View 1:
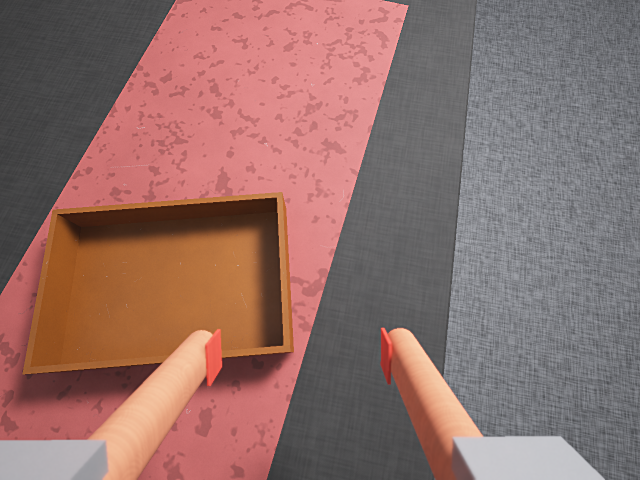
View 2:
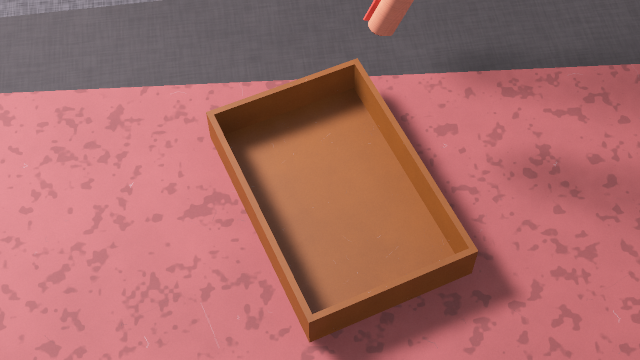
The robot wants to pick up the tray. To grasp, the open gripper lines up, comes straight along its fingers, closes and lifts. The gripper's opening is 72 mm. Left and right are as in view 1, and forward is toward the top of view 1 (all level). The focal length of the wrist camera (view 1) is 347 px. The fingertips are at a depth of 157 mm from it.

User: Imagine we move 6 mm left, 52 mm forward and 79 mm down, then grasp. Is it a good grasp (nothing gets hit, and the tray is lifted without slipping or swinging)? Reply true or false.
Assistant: true

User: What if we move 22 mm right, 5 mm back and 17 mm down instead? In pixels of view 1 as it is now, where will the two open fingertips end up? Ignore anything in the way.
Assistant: (273, 358) and (420, 357)

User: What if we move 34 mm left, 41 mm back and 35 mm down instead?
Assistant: (167, 433) and (308, 432)

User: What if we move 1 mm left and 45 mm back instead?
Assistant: (208, 462) and (383, 460)

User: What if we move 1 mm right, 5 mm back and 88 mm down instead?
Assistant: (257, 359) and (362, 358)
